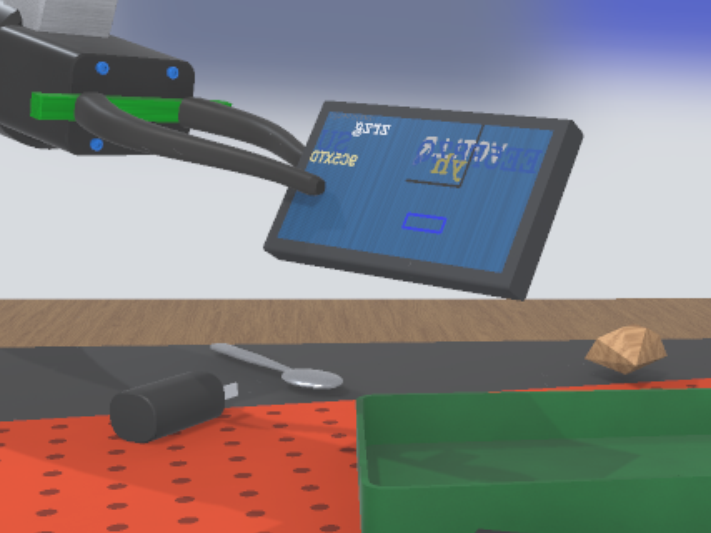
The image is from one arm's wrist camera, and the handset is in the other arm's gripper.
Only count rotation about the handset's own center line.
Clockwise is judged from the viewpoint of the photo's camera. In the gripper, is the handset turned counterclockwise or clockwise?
Clockwise

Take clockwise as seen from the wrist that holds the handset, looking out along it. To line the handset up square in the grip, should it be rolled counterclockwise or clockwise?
Clockwise
